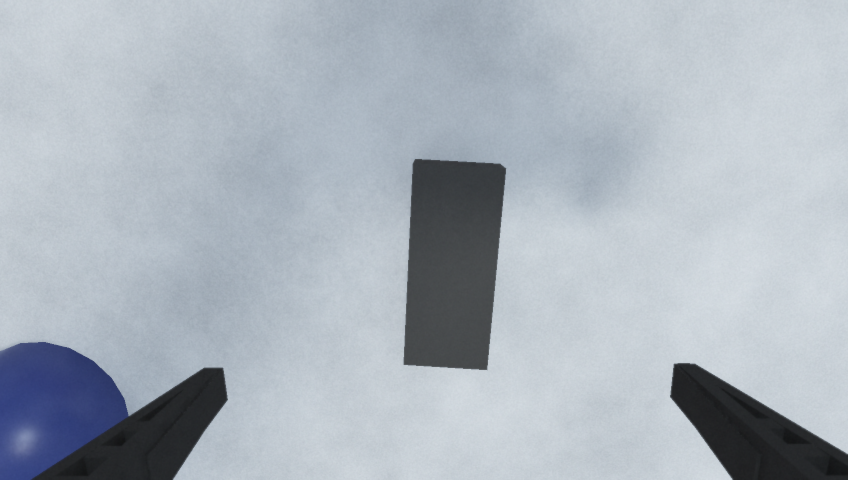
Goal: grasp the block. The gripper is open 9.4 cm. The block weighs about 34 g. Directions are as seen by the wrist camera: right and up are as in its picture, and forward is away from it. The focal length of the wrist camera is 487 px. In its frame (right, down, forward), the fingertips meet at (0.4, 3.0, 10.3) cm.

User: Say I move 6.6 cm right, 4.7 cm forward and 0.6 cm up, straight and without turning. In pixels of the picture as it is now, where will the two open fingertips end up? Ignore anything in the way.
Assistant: (498, 320) and (809, 316)

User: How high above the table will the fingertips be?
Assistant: 3.7 cm

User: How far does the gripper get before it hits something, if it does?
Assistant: All the way
